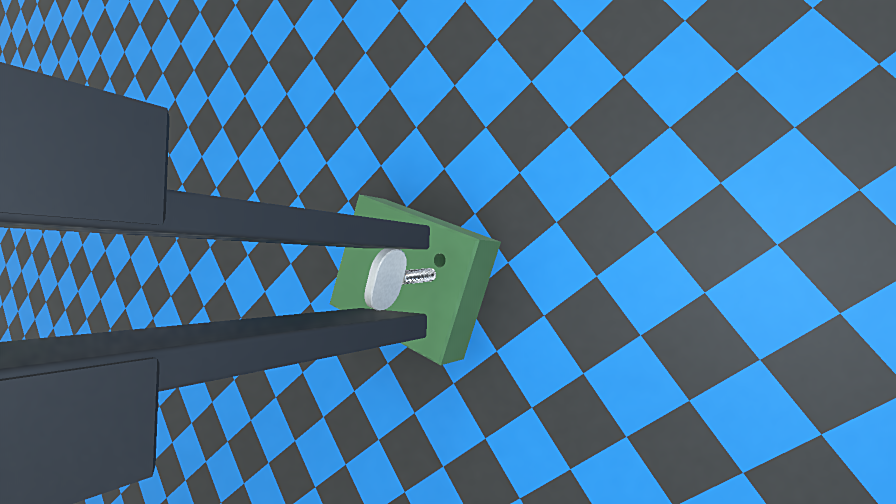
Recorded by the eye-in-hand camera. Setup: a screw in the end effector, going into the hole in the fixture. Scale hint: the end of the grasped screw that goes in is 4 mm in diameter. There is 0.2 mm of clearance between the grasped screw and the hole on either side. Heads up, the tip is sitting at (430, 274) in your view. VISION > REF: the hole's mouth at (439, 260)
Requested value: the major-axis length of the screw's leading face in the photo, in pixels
13 px
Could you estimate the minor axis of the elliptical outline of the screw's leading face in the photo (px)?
11 px
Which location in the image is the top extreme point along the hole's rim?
(439, 253)
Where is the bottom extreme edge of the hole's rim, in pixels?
(439, 267)
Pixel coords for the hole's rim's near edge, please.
(445, 260)
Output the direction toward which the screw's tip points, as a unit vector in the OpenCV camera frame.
[0.54, -0.02, 0.84]
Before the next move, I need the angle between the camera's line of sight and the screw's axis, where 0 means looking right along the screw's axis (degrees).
35 degrees
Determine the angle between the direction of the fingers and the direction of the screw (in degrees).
4 degrees
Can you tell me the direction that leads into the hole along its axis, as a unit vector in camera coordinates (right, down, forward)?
[0.54, 0.03, 0.84]
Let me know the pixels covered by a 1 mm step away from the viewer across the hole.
2.8
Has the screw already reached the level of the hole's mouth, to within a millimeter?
no
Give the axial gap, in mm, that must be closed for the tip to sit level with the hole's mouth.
3.3 mm
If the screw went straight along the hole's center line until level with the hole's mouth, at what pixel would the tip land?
(437, 274)
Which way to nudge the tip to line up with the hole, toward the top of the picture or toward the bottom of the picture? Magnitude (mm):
up, 4.3 mm
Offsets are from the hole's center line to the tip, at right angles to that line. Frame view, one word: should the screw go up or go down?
up
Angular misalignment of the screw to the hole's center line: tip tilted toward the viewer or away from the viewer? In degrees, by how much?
0 degrees
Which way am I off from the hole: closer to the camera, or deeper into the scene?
Deeper into the scene.
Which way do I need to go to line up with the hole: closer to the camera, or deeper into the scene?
Closer to the camera.
